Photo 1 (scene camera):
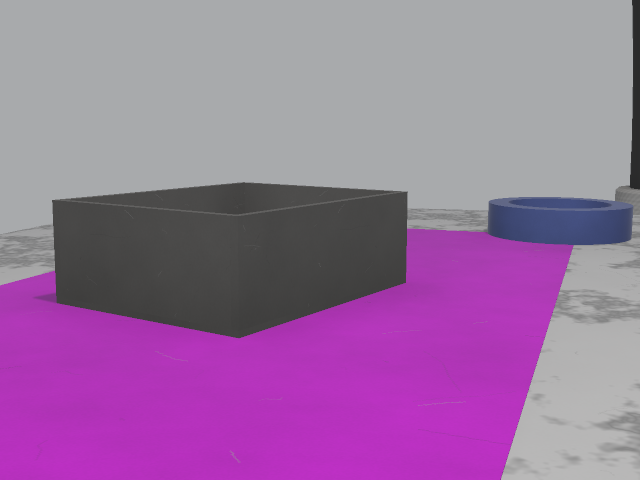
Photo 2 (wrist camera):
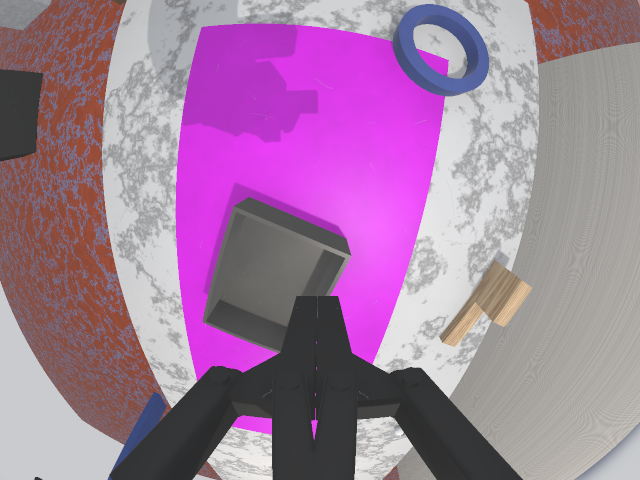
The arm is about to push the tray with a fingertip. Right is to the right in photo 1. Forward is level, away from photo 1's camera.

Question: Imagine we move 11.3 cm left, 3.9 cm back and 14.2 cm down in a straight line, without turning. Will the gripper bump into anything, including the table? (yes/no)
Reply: yes
